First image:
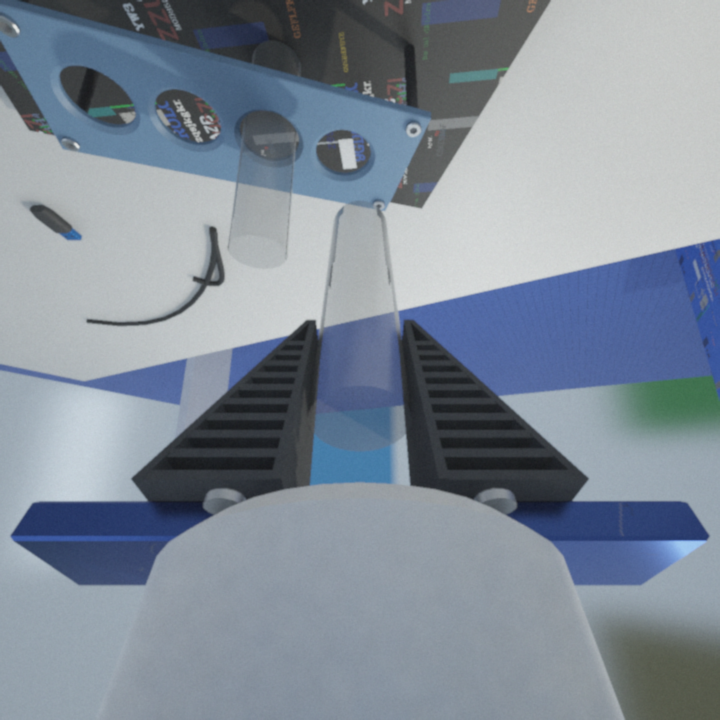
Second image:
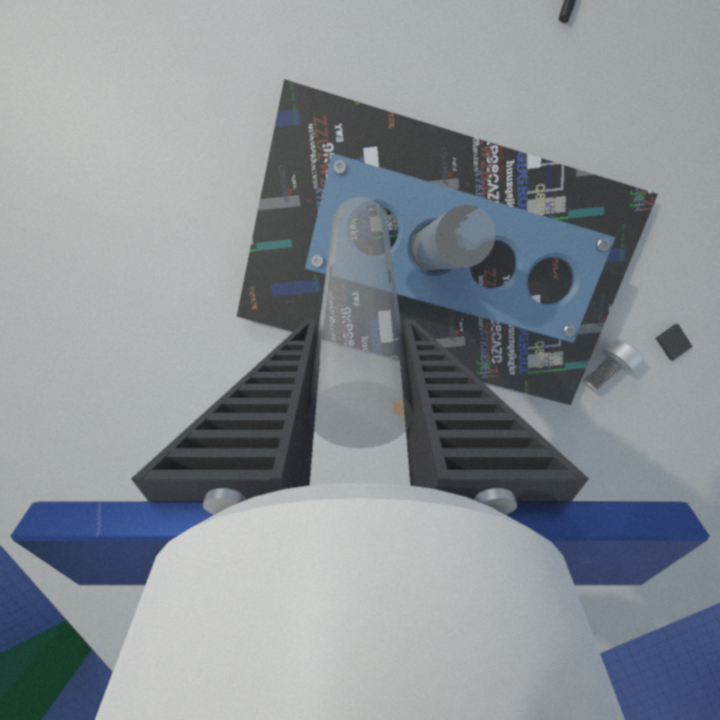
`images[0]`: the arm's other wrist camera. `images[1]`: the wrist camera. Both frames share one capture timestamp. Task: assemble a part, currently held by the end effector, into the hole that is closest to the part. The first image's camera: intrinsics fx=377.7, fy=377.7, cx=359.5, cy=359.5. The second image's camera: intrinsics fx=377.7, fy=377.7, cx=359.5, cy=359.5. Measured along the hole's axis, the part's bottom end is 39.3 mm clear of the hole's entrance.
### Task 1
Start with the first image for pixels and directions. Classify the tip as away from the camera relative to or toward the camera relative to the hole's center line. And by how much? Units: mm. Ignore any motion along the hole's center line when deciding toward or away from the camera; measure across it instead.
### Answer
2.3 mm toward
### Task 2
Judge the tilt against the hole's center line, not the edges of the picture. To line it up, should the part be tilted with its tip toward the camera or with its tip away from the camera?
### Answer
Tilt it 30° with its tip toward the camera.
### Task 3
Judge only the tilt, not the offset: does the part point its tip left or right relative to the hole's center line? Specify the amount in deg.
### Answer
1° right
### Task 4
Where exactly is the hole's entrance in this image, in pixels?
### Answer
(343, 157)
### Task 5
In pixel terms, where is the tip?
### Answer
(359, 227)
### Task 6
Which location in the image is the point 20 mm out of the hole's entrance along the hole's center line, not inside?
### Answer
(342, 193)
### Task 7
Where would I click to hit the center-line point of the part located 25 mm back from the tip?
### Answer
(359, 255)
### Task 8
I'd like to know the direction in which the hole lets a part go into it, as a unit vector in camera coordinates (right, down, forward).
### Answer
[0.00, -0.95, 0.31]
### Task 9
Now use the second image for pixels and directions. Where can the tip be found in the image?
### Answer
(360, 224)
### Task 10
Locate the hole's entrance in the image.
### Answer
(374, 230)
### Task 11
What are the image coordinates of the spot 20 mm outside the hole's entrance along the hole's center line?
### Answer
(376, 225)
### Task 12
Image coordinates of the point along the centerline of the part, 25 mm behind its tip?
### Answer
(360, 251)
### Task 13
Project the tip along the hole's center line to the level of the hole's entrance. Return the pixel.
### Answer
(359, 234)
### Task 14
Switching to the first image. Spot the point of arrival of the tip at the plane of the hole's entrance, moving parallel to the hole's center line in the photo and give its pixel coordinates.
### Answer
(360, 153)
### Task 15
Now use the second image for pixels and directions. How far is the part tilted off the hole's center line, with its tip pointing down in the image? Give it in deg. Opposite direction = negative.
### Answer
-30
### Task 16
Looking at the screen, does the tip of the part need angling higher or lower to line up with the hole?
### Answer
Lower
